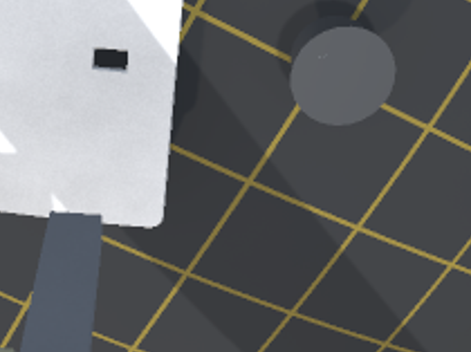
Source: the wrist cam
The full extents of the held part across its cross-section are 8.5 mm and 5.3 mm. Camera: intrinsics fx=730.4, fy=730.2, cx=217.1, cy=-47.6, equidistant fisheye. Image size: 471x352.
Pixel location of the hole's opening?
(110, 59)
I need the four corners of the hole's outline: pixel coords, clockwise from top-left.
(94, 48), (128, 51), (126, 71), (93, 68)
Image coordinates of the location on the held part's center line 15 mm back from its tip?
(67, 283)
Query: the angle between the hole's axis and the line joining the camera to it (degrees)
22
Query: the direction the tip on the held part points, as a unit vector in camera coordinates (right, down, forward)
[-0.07, -0.25, 0.97]
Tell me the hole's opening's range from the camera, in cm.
19.5 cm
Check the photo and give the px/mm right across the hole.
3.8
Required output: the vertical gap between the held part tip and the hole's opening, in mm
80
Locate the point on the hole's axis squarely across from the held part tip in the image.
(66, 236)
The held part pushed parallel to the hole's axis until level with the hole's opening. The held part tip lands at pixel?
(117, 52)
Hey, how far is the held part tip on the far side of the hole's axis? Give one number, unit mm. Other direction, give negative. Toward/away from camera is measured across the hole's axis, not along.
-3
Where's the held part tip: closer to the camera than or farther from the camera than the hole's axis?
closer
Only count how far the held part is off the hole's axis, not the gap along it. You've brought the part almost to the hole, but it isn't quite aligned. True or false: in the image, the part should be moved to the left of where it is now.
True
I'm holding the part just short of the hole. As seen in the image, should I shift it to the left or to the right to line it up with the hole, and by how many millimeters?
To the left, 1 mm
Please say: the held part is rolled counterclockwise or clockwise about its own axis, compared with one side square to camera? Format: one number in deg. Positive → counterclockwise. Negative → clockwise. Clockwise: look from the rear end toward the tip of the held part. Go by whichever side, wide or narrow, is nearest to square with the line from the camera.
8
